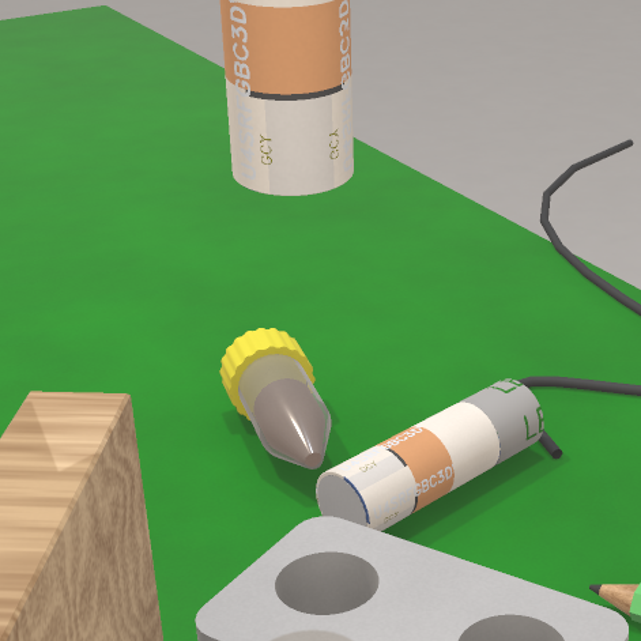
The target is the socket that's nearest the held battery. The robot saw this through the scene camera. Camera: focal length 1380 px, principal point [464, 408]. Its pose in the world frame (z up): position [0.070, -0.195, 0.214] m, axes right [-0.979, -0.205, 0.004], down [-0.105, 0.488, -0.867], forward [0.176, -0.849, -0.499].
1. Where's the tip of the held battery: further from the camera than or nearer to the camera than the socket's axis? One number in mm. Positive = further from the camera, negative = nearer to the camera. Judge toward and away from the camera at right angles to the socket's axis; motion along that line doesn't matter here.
-0.2

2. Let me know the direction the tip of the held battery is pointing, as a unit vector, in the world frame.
[0.03, -0.04, -1.00]

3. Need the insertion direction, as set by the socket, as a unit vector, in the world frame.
[0.00, 0.00, -1.00]

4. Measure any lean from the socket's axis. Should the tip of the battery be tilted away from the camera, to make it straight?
No

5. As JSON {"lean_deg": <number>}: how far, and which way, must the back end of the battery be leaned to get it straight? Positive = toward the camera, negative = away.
{"lean_deg": -3}

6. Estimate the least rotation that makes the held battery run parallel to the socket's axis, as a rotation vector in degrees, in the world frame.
[2, 2, 0]

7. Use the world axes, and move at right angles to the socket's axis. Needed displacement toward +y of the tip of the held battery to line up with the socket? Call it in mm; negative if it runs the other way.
-0.8

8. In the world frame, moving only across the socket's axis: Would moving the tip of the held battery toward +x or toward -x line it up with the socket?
-x

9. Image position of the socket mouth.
[327, 582]

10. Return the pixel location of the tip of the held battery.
[293, 172]

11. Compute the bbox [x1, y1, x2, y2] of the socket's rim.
[274, 552, 378, 614]

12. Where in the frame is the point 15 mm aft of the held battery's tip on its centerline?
[289, 89]

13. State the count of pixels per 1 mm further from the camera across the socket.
2.9

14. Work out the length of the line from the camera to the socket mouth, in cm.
28.9 cm

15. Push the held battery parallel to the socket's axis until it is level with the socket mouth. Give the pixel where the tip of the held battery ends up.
[318, 583]

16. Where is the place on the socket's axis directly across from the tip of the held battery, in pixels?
[303, 171]

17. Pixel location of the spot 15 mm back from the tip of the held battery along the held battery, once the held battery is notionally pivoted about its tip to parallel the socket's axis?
[288, 88]
